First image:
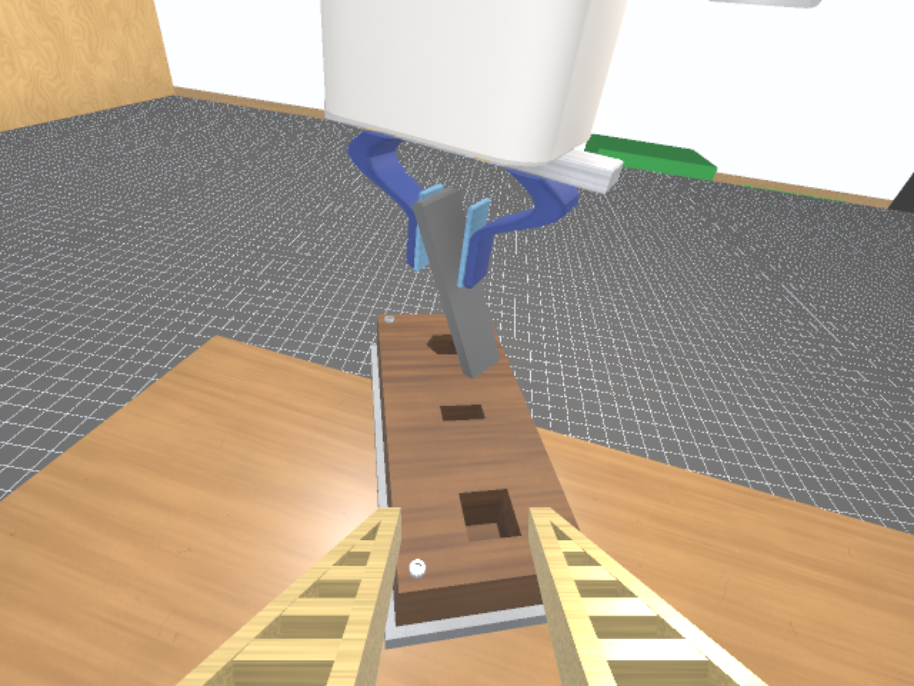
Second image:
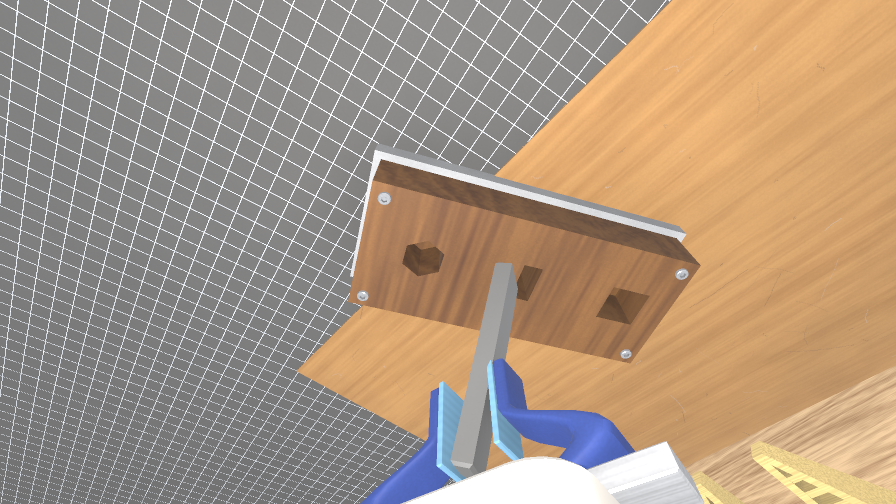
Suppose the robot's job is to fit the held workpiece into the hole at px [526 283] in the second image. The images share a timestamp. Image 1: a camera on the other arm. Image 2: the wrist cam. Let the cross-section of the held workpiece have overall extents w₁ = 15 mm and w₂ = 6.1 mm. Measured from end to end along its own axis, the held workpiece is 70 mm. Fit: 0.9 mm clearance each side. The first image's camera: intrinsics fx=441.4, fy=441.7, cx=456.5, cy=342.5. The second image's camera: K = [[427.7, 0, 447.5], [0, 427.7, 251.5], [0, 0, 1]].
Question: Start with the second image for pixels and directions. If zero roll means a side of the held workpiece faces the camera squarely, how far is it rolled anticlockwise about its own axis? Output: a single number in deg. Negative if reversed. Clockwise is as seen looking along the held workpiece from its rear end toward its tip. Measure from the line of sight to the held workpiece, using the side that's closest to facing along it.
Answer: 16
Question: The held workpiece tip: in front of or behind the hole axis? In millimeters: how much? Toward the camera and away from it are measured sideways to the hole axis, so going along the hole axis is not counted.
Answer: In front, 14.6 mm
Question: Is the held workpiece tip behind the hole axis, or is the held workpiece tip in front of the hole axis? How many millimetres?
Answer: In front, 14.6 mm
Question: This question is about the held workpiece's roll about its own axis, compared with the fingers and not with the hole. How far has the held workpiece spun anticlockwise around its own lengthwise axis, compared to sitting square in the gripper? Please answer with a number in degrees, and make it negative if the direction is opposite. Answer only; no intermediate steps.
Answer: -21
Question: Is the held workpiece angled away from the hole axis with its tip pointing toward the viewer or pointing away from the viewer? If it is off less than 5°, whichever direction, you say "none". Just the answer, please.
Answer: Toward
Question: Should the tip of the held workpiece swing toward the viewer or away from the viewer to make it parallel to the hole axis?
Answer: Away
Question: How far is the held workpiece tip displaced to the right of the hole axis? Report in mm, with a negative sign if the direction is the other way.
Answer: -6.4
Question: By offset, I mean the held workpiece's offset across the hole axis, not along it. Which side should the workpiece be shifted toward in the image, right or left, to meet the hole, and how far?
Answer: Right, 6.4 mm
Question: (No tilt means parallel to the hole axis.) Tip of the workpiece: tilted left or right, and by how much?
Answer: Right by 18°
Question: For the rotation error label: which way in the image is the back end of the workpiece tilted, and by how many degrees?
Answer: Left, 18°
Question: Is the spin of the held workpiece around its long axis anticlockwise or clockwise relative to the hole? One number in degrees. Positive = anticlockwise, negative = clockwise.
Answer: 29
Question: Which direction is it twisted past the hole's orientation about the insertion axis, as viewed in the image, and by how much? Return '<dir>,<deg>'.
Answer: counterclockwise,29
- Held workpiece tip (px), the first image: (482, 368)
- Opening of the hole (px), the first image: (462, 412)
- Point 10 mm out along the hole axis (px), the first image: (465, 393)
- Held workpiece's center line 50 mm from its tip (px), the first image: (450, 253)
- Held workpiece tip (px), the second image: (507, 274)
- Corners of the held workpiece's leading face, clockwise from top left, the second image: (498, 262), (510, 262), (515, 285), (504, 285)
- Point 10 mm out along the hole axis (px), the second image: (530, 298)
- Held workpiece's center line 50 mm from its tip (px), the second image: (481, 402)
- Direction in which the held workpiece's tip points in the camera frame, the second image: [0.24, -0.74, 0.63]
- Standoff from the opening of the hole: 11.2 mm
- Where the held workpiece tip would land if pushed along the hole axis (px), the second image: (504, 258)
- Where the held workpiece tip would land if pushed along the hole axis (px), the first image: (478, 388)
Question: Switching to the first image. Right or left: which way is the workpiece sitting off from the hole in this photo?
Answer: right
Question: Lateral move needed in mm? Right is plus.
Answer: -4.4 mm
